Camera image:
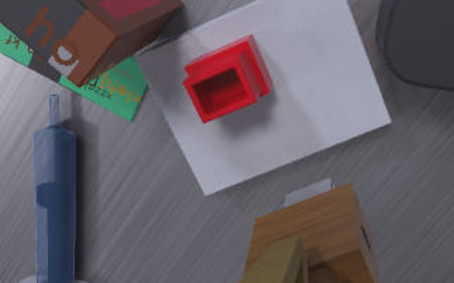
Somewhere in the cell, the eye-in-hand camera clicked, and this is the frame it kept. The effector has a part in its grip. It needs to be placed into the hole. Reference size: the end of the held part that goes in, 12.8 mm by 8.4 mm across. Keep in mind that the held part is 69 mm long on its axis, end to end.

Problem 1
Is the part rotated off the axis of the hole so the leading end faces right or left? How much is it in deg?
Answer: 0 deg

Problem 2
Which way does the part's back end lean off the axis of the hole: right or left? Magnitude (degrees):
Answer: 0 deg

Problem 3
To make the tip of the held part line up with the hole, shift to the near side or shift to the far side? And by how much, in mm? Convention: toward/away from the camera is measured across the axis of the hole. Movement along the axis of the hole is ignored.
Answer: 14 mm to the near side

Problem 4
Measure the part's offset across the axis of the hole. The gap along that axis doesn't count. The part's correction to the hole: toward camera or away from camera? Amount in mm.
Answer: Toward camera, 14 mm.

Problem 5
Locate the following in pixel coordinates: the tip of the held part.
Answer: (313, 199)

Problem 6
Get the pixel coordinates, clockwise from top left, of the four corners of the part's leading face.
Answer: (287, 194), (329, 178), (340, 203), (298, 219)

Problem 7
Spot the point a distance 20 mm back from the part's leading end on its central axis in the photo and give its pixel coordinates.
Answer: (313, 228)

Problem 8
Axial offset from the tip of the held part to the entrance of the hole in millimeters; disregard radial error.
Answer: Hard to tell from nearly end-on: probably 16 to 37 mm. A look from the side would help.

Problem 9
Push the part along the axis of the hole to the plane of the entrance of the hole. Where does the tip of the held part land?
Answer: (314, 165)
